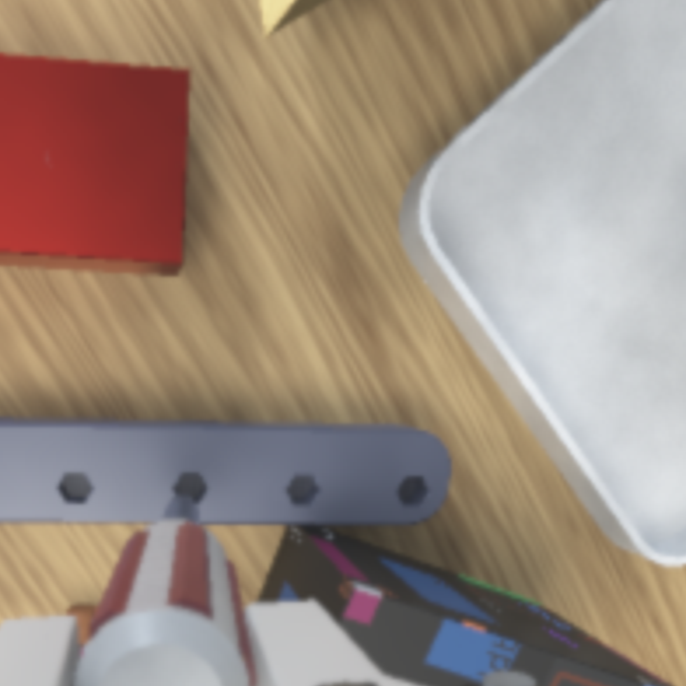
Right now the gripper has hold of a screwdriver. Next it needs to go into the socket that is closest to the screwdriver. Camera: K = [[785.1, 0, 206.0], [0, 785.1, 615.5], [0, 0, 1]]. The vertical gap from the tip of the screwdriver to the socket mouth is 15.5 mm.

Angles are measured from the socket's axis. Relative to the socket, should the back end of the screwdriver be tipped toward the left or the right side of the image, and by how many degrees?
Toward the right side, 4 degrees

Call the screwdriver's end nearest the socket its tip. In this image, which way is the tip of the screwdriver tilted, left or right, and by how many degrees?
Right, 4 degrees

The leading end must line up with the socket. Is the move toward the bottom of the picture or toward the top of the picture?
up

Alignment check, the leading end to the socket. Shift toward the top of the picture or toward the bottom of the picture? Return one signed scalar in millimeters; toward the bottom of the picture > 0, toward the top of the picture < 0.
-3.4

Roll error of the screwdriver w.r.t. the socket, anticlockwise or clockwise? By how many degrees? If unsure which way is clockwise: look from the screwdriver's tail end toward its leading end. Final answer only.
4 degrees anticlockwise
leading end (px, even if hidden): [182, 510]
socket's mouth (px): [190, 489]
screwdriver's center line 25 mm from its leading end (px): [180, 526]
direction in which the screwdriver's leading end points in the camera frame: [-0.01, -0.29, 0.96]
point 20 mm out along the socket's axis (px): [194, 500]
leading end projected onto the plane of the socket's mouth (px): [180, 501]
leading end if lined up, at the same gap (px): [193, 498]
